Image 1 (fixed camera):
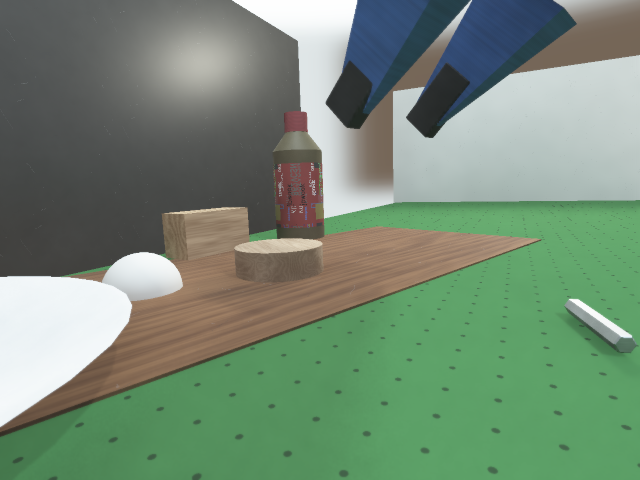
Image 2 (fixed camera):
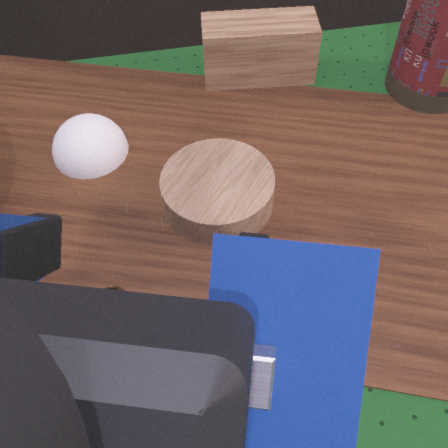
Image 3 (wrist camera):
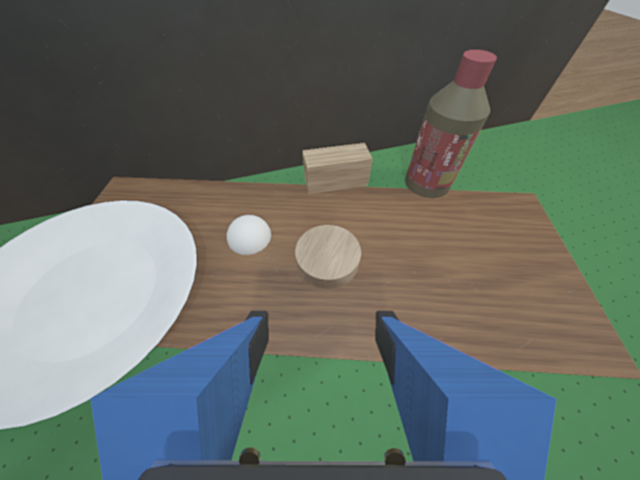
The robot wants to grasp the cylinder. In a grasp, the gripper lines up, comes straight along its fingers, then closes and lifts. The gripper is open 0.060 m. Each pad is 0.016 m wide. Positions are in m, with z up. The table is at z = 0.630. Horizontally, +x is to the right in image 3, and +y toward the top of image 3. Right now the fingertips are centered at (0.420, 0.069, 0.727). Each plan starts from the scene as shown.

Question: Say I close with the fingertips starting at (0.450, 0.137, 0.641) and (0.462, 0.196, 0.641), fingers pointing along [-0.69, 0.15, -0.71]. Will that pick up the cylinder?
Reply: No

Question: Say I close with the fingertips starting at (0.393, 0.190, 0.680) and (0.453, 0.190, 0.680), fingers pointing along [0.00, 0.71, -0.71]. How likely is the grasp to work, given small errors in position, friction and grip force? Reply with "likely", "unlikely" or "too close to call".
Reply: unlikely
